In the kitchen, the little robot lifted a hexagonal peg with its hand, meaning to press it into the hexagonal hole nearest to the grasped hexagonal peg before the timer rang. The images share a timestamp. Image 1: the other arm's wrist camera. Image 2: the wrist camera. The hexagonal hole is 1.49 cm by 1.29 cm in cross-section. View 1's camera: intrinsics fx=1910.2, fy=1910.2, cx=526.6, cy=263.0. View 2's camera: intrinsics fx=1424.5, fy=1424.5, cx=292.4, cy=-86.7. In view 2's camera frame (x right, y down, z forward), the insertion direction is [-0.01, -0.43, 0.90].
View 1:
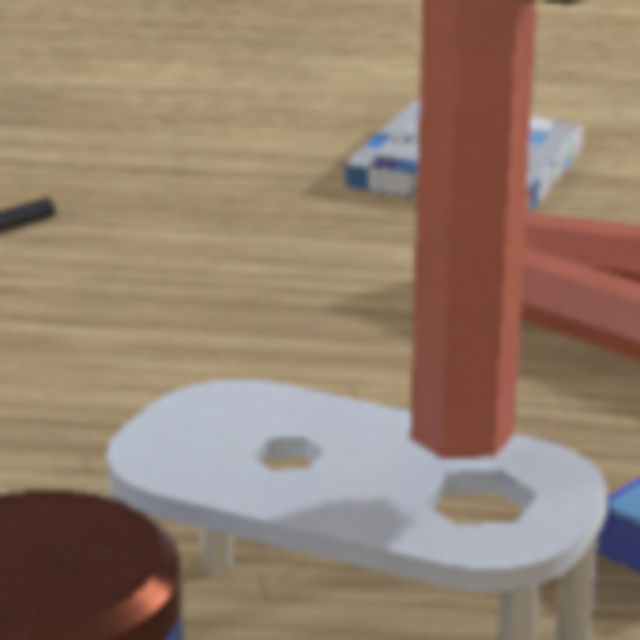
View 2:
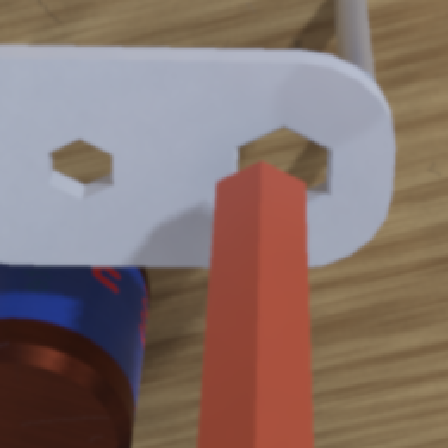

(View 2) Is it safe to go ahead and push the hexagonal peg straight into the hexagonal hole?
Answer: No. Shift the hexagonal peg 3.0 mm to the right and 0.6 mm away from the viewer. Then slide it straight in.
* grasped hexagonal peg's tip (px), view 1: (461, 437)
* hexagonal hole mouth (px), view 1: (479, 496)
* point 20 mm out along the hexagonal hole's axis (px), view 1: (484, 362)
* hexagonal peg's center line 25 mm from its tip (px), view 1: (469, 262)
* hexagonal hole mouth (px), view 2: (282, 172)
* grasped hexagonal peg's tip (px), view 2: (260, 204)
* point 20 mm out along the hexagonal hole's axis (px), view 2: (282, 264)
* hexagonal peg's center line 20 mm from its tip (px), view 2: (258, 299)
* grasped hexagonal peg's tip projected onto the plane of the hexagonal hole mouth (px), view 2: (261, 169)
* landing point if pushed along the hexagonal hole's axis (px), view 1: (460, 490)

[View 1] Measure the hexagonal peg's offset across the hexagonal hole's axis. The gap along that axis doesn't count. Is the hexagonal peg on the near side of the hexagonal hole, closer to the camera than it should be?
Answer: No

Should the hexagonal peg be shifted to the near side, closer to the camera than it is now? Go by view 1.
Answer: Yes
